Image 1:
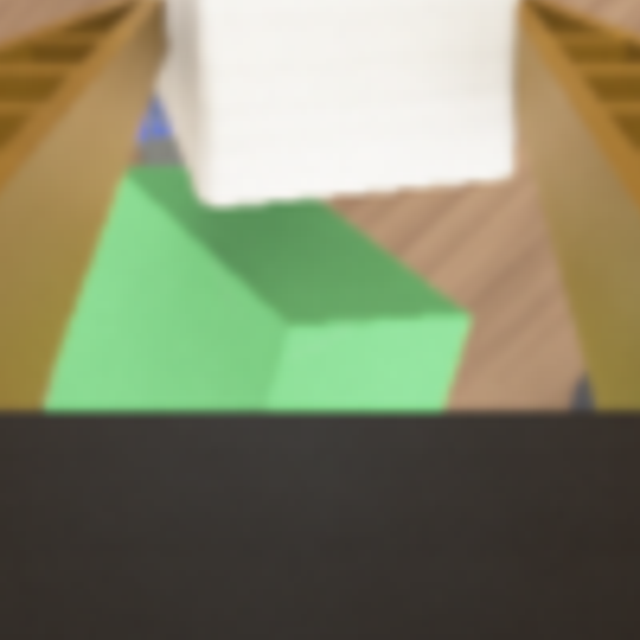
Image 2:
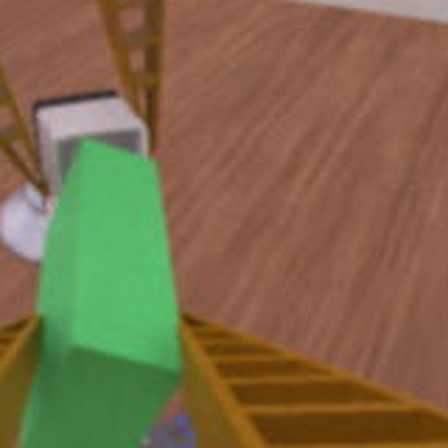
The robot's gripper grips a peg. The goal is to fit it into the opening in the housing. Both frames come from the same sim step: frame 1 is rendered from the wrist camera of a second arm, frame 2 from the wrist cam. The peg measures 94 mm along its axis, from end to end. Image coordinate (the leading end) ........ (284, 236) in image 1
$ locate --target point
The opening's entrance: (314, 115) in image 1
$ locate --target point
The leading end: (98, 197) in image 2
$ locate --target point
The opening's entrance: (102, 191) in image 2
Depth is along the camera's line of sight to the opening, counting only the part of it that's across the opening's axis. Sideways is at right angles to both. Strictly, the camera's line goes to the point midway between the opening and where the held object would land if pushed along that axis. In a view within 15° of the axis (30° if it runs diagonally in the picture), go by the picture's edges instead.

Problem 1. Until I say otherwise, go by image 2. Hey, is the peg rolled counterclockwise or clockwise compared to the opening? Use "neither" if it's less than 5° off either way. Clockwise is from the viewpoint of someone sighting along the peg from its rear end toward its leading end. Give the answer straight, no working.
Clockwise
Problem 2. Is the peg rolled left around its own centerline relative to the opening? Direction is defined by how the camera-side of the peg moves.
No
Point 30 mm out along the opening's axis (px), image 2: (127, 233)
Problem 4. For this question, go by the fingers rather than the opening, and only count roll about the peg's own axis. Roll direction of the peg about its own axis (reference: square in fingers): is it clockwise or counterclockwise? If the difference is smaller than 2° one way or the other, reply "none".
Clockwise
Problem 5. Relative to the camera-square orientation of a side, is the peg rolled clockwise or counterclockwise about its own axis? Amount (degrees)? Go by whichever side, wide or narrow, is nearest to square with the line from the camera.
Clockwise, 20°
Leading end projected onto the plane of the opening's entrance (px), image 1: (283, 133)
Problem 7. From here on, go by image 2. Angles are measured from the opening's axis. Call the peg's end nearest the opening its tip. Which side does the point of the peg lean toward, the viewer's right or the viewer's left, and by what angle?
The viewer's right, 15°
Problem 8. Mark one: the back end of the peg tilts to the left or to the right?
left
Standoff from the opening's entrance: 13 mm
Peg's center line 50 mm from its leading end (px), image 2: (98, 290)
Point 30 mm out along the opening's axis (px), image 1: (314, 346)
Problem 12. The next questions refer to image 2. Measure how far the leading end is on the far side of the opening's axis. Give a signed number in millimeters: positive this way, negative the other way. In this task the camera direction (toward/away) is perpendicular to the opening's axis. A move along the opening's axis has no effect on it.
-7
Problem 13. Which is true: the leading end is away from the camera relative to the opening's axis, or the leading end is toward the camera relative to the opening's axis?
Toward
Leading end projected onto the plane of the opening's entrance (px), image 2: (88, 180)
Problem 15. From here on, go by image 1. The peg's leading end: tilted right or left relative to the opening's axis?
Right
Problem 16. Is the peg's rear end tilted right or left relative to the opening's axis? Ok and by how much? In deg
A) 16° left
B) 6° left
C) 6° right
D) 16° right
A
